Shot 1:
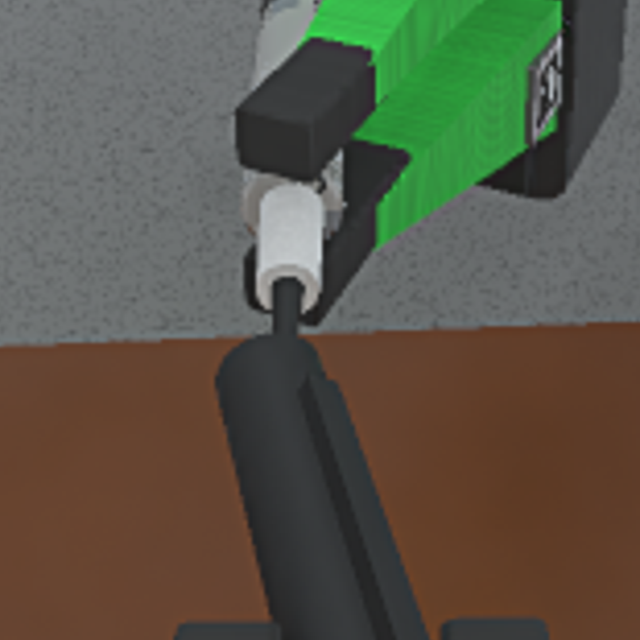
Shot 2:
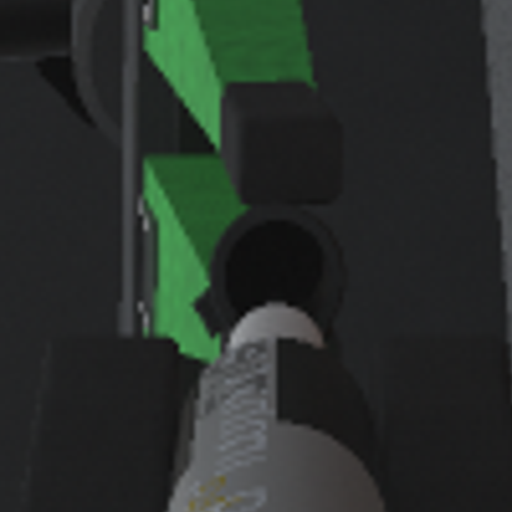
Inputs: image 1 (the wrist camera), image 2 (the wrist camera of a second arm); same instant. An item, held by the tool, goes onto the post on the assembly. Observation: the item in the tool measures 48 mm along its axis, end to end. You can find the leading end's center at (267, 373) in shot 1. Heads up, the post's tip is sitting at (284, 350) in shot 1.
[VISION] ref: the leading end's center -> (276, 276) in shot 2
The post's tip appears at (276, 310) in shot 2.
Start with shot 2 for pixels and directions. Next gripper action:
Tilt the item's rear end 14 degrees toward the camera, pivoting on its leading end. Move the item 0.17 cm away from the camera. Then push it straight on.
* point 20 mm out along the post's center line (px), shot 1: (277, 482)
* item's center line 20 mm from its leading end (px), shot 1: (307, 507)
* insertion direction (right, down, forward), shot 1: [0.00, -0.42, 0.91]
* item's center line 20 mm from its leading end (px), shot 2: (279, 269)
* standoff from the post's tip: 0.38 cm
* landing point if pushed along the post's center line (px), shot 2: (277, 289)
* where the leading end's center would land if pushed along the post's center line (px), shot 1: (269, 351)
